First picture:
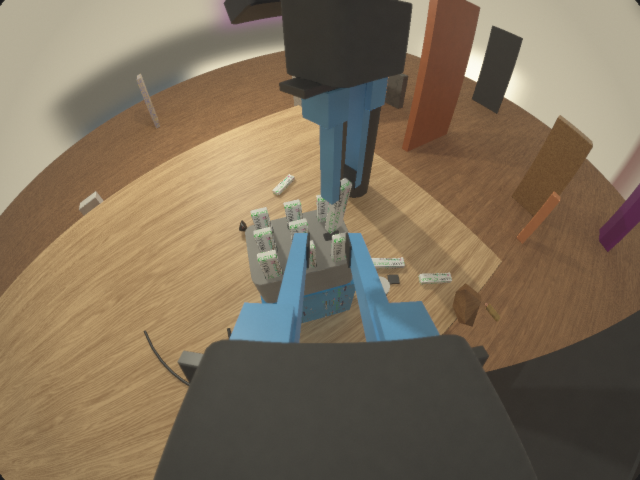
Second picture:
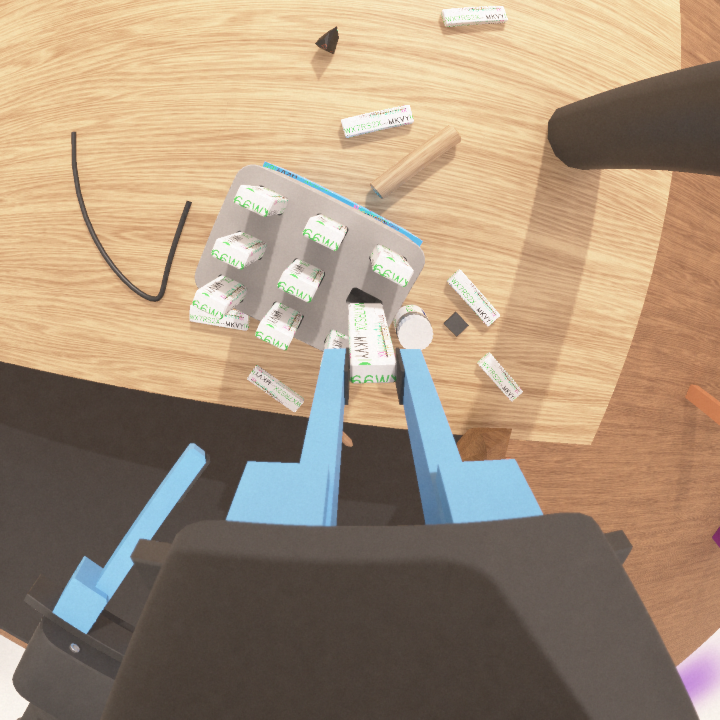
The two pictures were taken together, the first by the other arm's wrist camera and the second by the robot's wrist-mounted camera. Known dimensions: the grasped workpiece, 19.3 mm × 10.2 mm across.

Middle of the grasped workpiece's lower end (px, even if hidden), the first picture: (333, 226)
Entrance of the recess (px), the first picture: (332, 235)
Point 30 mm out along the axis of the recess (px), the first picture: (333, 220)
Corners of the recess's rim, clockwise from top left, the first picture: (322, 233), (339, 229), (342, 237), (325, 241)
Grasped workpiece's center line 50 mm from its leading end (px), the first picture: (339, 198)
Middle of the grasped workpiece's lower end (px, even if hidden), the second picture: (365, 311)
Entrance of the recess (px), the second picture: (364, 302)
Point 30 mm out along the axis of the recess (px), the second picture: (364, 316)
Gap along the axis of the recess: 17.7 mm
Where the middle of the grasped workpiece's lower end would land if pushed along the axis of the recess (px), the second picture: (364, 303)
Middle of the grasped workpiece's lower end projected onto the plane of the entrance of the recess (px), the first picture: (332, 235)
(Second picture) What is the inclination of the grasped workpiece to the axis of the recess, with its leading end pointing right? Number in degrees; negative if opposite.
-2
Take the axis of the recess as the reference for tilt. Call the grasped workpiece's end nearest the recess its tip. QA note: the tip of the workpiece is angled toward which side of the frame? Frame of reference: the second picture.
Left
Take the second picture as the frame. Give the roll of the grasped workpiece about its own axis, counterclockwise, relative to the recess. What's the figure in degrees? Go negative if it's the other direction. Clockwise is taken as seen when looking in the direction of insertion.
+28
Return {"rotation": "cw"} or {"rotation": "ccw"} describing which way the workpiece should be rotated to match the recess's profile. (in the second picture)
{"rotation": "cw"}
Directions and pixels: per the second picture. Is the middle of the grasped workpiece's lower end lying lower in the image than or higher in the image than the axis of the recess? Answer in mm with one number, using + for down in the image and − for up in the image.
+0.7
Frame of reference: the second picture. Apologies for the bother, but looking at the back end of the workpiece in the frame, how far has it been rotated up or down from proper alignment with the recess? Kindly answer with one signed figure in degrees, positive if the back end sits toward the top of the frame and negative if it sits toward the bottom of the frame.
-6°
